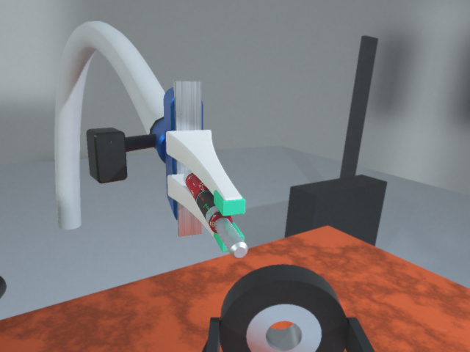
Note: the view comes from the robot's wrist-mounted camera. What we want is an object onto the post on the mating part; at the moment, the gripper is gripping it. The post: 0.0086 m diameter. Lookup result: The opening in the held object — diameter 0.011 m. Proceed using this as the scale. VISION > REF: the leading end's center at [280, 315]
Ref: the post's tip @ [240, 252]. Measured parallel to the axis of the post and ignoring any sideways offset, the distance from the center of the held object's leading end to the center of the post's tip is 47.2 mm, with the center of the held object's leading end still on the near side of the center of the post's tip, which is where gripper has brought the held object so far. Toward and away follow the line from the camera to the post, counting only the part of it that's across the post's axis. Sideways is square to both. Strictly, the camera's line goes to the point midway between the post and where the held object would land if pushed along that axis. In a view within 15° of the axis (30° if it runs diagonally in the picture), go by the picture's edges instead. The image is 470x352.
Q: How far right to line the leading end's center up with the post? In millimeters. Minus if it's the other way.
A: 0.1
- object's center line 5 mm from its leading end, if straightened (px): [286, 325]
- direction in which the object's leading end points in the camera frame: [0.00, -0.29, 0.96]
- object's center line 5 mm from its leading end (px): [282, 326]
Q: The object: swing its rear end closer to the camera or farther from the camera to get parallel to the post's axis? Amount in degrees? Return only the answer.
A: 10 degrees farther
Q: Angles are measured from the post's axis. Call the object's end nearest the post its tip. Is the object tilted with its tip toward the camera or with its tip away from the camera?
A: It's tilted 10° with its tip away from the camera.
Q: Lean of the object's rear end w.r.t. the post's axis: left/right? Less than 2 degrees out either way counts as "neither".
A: left
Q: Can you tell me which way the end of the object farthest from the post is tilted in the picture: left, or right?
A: Left
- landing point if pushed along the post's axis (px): [235, 246]
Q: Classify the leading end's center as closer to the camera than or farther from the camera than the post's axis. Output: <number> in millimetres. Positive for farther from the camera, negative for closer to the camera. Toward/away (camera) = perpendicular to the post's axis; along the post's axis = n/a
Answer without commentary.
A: -4.1
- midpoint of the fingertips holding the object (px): [281, 324]
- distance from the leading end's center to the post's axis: 4.1 mm
